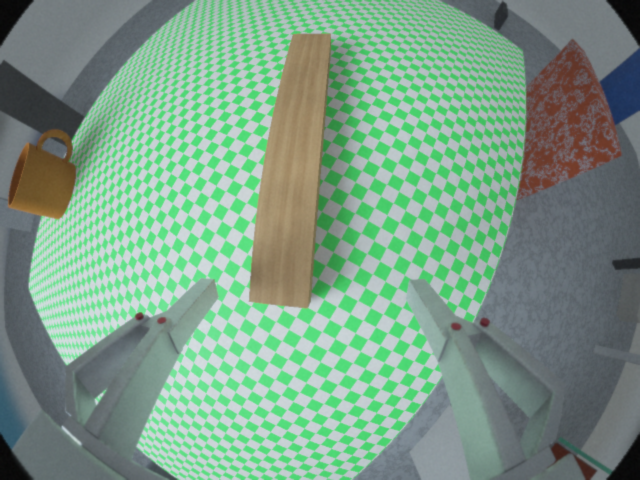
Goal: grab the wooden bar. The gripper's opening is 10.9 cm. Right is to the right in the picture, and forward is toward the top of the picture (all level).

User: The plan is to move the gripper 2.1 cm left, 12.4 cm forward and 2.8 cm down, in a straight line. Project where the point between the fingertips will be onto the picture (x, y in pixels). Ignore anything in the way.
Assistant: [287, 123]

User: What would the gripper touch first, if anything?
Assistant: Nothing

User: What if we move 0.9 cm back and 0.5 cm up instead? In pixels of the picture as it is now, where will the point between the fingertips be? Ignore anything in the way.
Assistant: [308, 309]

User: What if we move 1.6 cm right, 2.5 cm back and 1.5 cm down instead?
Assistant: [338, 328]

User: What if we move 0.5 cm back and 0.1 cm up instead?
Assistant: [309, 301]
